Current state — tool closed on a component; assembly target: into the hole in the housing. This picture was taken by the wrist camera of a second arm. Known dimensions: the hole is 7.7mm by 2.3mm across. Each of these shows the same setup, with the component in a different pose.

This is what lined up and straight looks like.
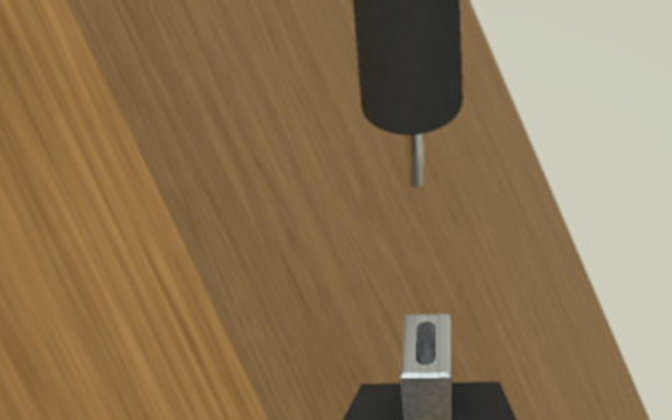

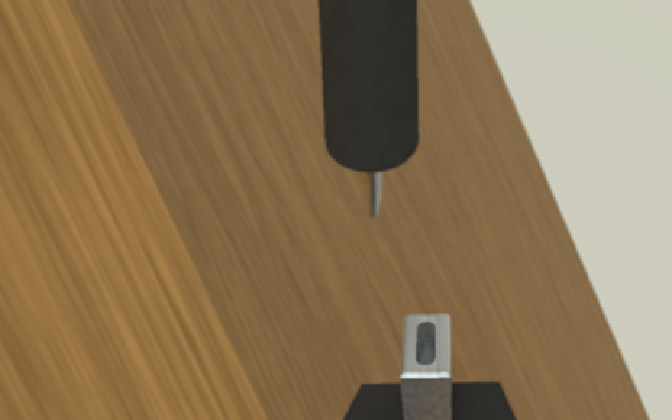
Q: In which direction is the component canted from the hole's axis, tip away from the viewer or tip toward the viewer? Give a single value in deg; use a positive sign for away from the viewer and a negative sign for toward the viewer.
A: 0.6
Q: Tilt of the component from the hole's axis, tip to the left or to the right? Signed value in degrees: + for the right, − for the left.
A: -3.7
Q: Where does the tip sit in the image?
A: (374,200)

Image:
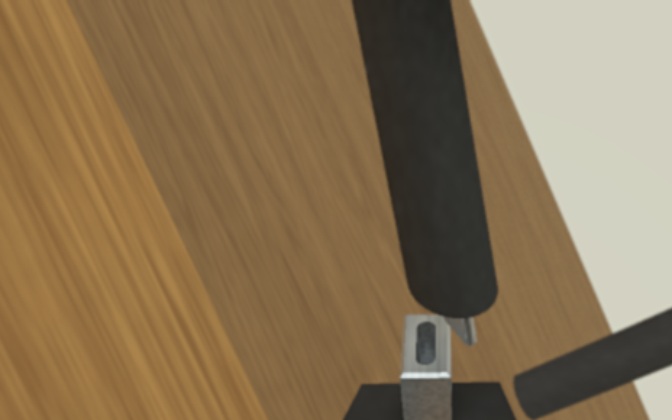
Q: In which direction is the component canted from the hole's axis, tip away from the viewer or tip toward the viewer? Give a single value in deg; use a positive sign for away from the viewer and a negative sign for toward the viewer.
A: 0.1
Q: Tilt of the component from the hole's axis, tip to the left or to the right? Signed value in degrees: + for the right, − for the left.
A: 7.4
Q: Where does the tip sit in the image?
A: (460,330)

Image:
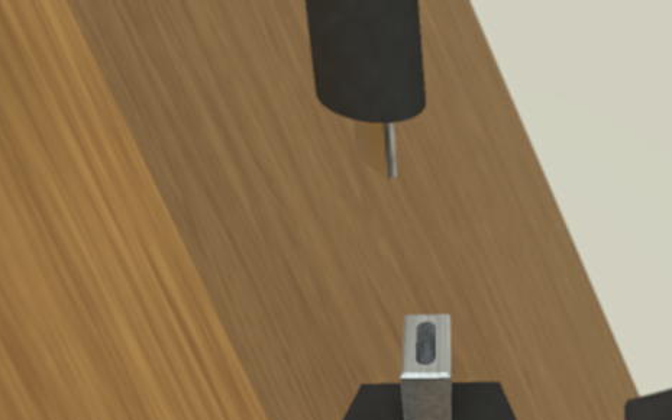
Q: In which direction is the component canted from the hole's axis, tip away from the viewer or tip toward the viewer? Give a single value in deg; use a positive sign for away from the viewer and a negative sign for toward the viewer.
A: -2.3
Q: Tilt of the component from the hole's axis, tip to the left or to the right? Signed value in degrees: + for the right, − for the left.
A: 0.0
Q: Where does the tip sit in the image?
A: (376,165)

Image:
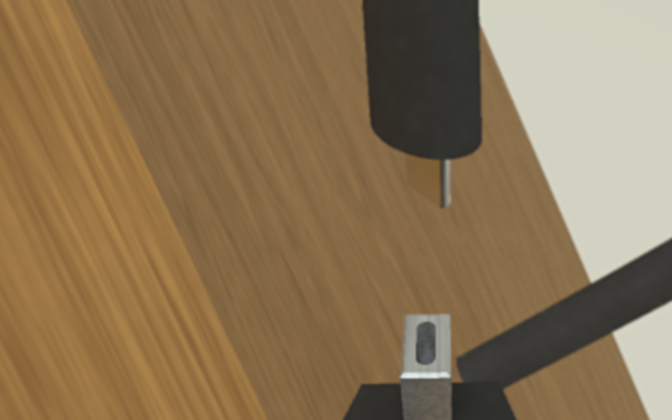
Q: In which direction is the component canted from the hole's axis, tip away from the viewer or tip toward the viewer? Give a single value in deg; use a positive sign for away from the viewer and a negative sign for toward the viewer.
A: 0.0
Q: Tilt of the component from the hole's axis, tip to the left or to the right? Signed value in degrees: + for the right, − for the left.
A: 0.0
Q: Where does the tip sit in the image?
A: (428,193)

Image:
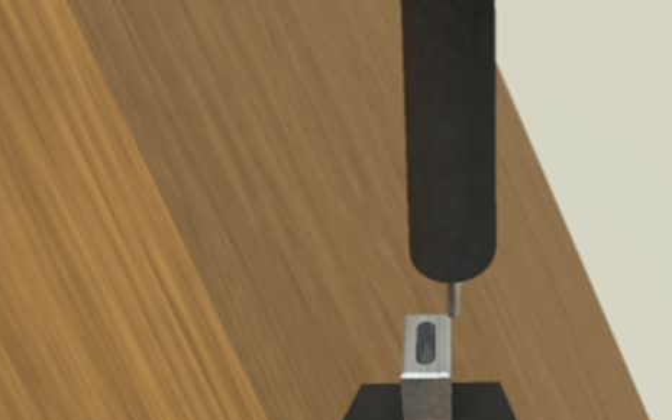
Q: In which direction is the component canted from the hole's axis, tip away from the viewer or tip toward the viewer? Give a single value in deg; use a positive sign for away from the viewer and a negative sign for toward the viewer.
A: -2.2
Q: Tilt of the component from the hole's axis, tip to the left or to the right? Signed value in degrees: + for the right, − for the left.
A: -0.1
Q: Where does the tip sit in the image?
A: (453,300)
